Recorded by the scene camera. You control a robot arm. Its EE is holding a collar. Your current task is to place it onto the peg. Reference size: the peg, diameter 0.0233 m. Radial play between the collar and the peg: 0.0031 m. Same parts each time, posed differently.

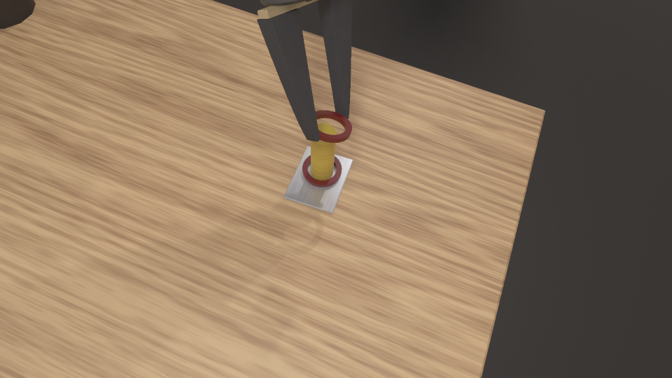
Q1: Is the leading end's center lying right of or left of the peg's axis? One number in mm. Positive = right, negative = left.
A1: 4.5
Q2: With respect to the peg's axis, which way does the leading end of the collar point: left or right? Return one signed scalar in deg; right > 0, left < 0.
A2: -9

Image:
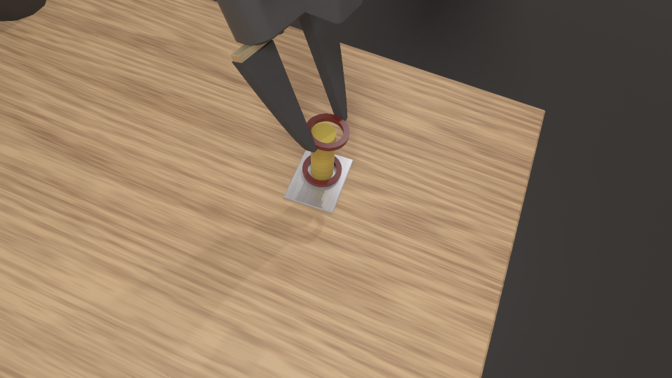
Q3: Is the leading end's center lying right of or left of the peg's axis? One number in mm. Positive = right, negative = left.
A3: 3.1
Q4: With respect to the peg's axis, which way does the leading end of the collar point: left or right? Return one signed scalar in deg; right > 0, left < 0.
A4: -2

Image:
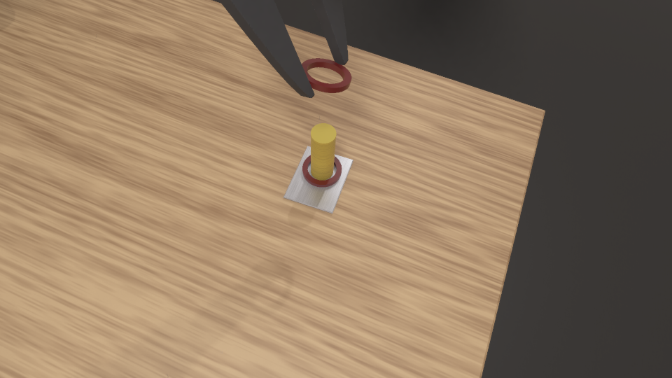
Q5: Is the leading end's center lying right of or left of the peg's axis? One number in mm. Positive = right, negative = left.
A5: -0.8
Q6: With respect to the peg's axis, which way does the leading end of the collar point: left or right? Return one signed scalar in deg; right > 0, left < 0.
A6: -9

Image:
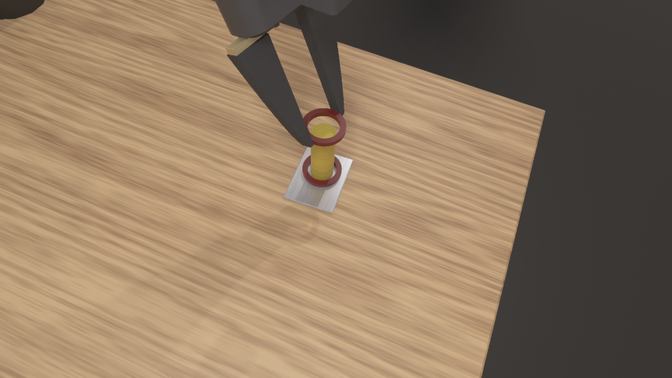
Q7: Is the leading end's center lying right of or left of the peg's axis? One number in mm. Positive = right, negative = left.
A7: 0.0
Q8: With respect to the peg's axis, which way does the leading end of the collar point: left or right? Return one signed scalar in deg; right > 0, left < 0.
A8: 0

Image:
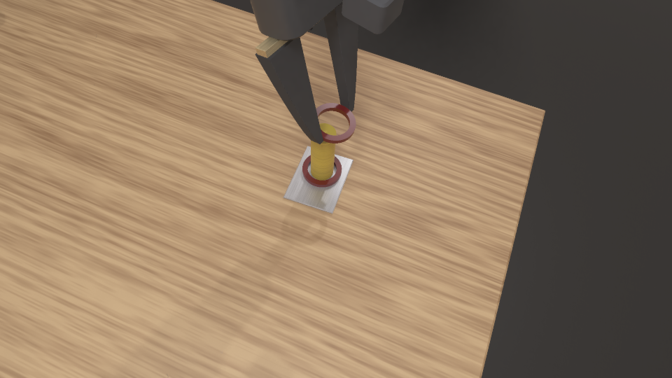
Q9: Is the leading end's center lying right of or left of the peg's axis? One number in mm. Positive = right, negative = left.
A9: 8.0
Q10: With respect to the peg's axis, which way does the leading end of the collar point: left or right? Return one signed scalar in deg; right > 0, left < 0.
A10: -6

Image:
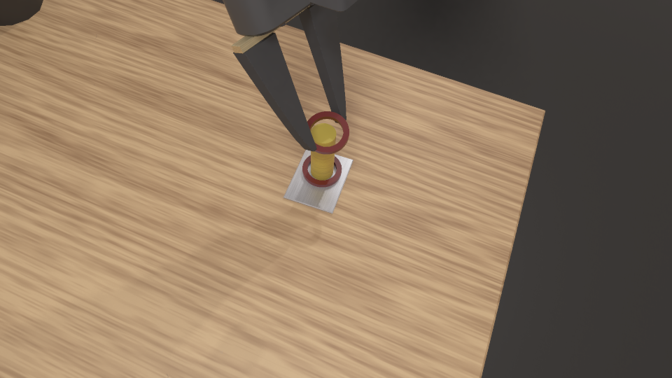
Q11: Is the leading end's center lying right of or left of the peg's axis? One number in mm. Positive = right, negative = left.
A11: 3.0
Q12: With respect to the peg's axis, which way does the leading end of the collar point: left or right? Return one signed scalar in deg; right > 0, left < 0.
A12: 3

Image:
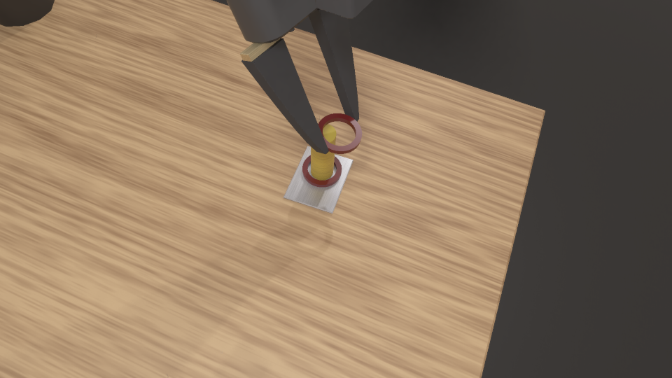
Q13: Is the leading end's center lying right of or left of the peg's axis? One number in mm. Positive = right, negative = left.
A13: 13.6
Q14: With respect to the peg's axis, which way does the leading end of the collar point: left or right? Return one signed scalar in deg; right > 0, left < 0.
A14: -4
